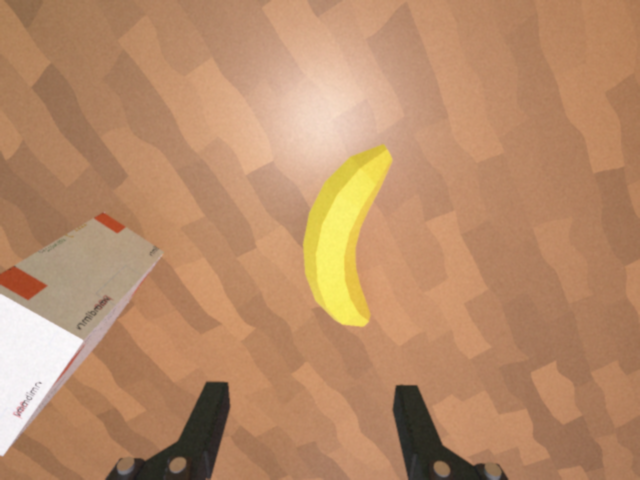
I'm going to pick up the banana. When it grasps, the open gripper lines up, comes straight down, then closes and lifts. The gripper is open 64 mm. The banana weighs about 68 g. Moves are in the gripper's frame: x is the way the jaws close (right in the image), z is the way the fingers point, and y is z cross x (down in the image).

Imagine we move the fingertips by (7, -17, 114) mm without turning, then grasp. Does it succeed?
Yes.

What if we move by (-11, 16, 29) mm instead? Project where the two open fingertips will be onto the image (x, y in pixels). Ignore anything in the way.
(221, 374) and (356, 377)

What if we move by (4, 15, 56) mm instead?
(261, 339) and (380, 341)
